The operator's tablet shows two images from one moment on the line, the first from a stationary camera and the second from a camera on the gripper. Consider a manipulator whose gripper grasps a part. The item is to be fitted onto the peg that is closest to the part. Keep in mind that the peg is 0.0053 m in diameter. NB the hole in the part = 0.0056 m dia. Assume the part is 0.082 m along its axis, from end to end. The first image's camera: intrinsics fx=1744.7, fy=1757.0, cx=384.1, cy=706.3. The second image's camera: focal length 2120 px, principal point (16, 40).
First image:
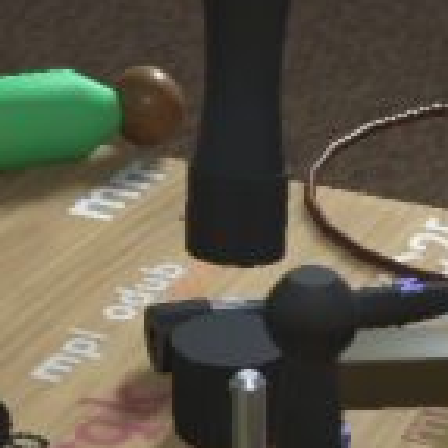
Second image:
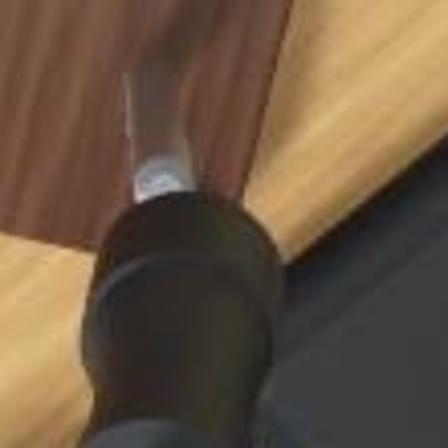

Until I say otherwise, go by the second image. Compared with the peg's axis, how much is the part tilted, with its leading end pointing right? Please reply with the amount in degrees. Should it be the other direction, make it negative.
6
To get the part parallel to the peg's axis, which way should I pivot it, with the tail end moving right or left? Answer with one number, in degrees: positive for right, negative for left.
6
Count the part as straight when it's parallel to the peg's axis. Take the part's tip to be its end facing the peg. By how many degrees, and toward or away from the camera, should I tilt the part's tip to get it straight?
4 degrees, away from the camera.
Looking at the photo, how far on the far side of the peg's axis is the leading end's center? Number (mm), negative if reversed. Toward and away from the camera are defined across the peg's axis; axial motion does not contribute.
2
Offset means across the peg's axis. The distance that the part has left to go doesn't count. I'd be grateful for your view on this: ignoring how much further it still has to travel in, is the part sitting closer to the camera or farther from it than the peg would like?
farther
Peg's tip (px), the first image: (248, 374)
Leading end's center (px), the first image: (235, 252)
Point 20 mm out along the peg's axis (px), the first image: (247, 248)
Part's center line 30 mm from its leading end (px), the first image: (244, 35)
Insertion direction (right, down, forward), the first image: [-0.04, 0.79, 0.61]
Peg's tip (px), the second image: (164, 190)
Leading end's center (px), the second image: (188, 277)
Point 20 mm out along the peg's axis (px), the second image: (173, 259)
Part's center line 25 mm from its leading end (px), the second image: (171, 423)
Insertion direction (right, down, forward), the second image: [0.03, -0.20, 0.98]
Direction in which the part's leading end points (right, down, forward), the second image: [0.12, -0.28, 0.95]
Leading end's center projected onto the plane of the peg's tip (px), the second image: (178, 210)
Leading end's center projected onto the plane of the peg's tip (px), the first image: (236, 370)
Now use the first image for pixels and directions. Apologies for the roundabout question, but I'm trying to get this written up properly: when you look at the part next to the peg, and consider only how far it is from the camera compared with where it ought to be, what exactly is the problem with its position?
It's too far from the camera
